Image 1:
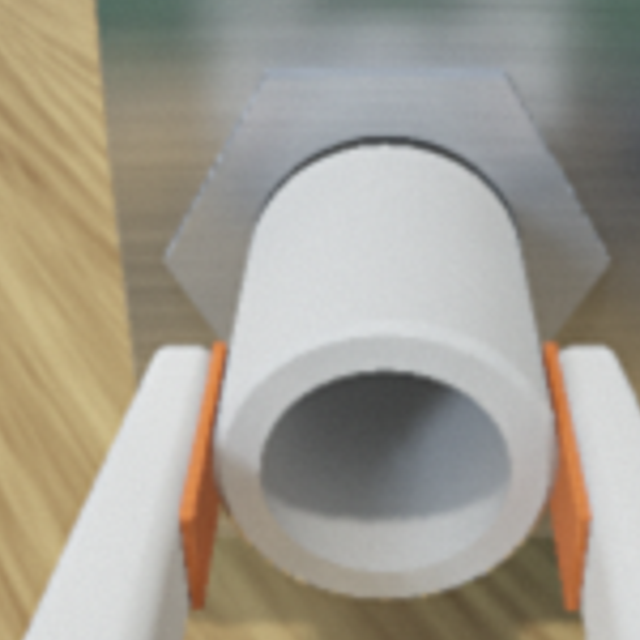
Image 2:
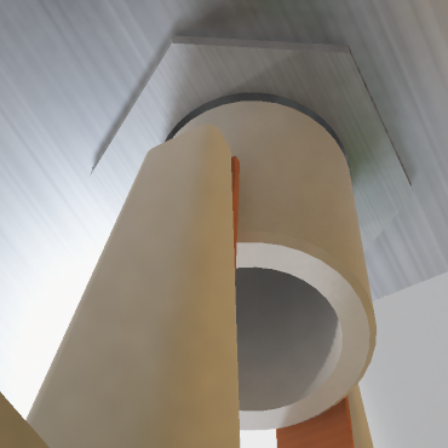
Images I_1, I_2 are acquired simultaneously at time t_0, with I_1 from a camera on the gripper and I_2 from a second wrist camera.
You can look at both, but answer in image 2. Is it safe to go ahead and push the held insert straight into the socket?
Yes. It's lined up and straight, so slide it straight in.
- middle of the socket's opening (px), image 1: (386, 261)
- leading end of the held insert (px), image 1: (385, 271)
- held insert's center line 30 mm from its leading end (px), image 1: (385, 461)
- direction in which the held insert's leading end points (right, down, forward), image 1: [0.00, -0.58, 0.81]
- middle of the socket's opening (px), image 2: (252, 185)
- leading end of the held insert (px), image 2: (253, 193)
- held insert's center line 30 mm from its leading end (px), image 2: (251, 332)
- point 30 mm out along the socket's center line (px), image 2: (251, 320)
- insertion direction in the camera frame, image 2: [0.00, -0.58, 0.81]
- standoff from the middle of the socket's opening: 2.1 mm
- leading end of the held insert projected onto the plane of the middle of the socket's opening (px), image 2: (253, 186)
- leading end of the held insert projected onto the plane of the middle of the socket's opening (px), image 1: (385, 261)
